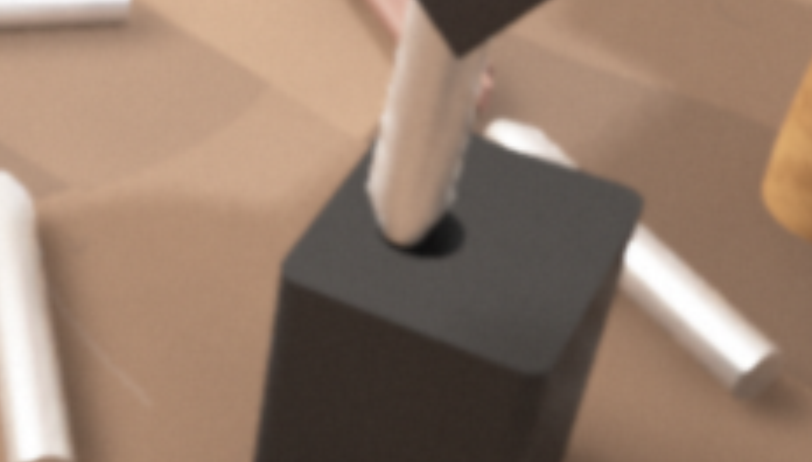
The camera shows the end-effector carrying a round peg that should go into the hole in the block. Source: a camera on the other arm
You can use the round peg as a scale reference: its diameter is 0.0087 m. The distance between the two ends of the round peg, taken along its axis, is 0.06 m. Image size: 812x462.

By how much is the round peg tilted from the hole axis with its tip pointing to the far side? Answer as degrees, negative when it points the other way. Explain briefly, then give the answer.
Tip at [401, 230]
20 mm back along its center line: [438, 73]
If it were straight, that would be at [432, 77]
The difference has a component of 5.2 px to the far side
At about 5.82 px/mm, that's 5.2 / 5.82 = 0.9 mm
Its back end leans asin(0.9 / 20) = 3° that way, so its tip points to the near side
So: -3
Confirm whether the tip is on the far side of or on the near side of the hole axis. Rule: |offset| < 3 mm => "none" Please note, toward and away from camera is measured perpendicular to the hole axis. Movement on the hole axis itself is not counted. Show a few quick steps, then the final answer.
Tip at [401, 230], hole at [421, 230]
Gap along the axis ≈ 10.3 mm
Pushed straight in, it lands at [387, 301]
Its miss has a component of 76.2 px to the near side
Scale that way ≈ 5.78 px/mm
Offset = 76.2 / 5.78 = 13.2 mm
So: Near side
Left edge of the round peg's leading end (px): [381, 226]
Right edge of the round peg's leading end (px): [421, 234]
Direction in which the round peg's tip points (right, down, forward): [-0.05, 0.75, 0.65]
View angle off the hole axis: 51°
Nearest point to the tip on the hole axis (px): [436, 160]
